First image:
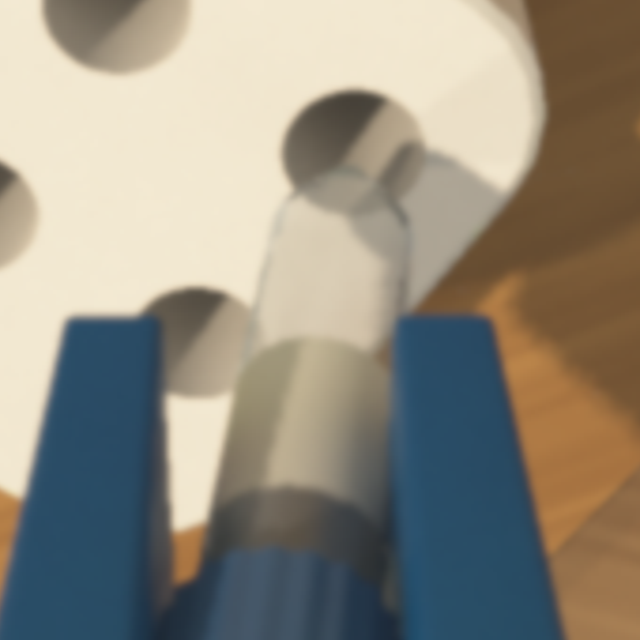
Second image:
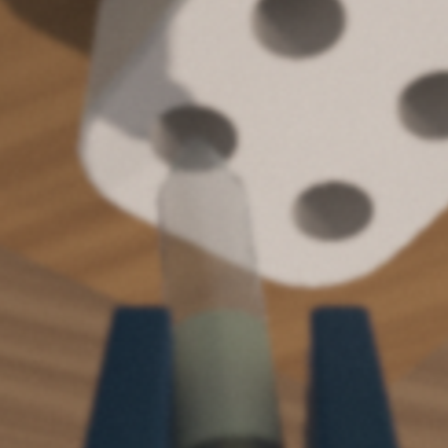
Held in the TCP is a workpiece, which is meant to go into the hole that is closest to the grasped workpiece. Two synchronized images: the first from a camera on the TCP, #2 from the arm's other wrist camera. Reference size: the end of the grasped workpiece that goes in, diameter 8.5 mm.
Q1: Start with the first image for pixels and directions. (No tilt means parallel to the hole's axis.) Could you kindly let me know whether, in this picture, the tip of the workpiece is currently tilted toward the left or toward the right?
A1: The tip is tilted toward the right.

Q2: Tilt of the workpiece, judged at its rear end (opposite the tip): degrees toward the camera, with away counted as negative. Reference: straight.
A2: 2.3°

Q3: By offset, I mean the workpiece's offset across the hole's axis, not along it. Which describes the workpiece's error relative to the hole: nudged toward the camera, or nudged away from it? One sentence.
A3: It's nudged away from the camera.

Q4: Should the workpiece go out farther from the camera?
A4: No

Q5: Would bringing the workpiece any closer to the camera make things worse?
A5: No
